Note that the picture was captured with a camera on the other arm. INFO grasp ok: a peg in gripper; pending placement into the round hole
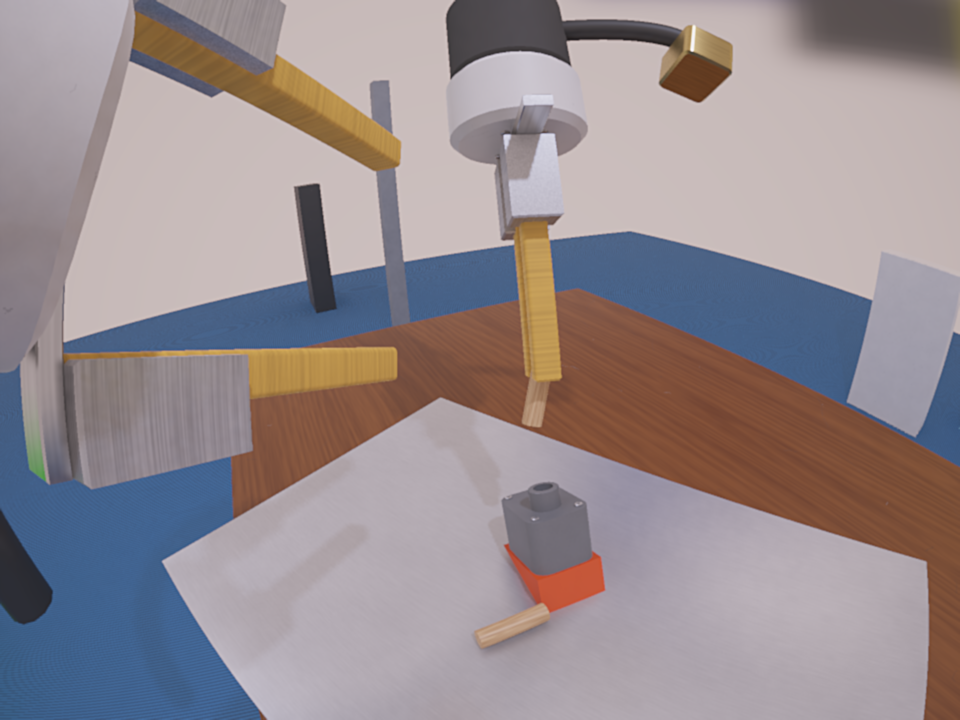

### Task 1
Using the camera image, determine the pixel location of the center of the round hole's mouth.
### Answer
(543, 487)
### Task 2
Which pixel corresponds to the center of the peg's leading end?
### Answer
(531, 424)
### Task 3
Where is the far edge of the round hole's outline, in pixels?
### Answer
(542, 483)
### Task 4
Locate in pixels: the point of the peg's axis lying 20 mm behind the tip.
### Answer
(538, 388)
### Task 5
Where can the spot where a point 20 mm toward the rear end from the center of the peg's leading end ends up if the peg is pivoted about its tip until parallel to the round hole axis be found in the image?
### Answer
(525, 388)
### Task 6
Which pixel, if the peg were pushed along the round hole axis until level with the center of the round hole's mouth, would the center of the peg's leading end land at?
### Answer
(541, 488)
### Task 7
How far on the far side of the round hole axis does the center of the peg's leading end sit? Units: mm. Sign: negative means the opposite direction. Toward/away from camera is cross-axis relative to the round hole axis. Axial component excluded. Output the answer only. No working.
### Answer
-1.6
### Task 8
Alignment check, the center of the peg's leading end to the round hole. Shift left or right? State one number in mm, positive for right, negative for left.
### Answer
0.8
